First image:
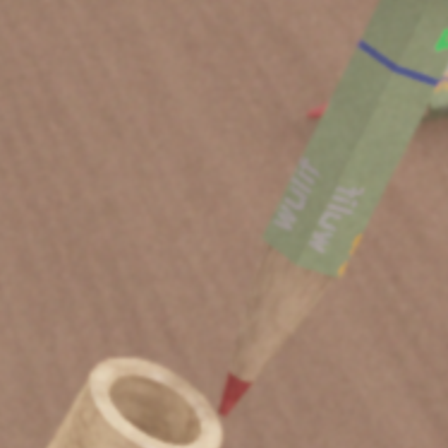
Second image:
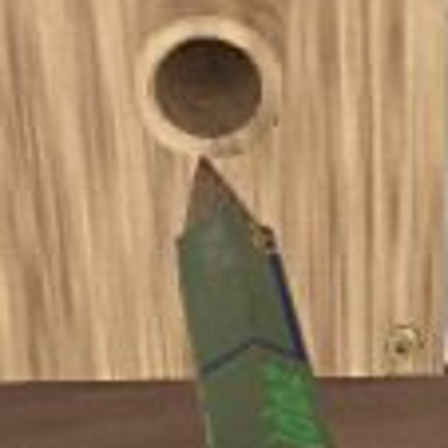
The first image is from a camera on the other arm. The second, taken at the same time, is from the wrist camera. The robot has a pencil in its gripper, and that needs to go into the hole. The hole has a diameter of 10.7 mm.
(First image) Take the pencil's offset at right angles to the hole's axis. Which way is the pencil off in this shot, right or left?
It's off to the right.
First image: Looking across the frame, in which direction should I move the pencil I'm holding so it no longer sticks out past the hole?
To the left.
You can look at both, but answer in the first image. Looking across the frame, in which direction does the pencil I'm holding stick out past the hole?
To the right.
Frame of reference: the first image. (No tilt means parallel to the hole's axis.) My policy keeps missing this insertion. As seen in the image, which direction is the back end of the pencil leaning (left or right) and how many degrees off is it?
Left, 5 degrees
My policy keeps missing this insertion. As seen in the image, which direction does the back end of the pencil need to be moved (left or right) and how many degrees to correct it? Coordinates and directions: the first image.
Right, 5 degrees
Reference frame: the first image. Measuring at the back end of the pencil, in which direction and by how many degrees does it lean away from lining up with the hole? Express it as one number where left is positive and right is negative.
+5°
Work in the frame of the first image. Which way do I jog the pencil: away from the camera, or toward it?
toward
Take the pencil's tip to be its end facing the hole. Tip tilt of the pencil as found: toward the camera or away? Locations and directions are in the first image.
As found, the tip is tilted 8° toward the camera.
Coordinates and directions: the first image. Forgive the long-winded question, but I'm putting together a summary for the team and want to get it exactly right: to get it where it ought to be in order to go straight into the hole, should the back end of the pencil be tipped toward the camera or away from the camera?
Toward
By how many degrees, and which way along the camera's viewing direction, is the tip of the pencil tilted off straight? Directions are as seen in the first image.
8° toward the camera
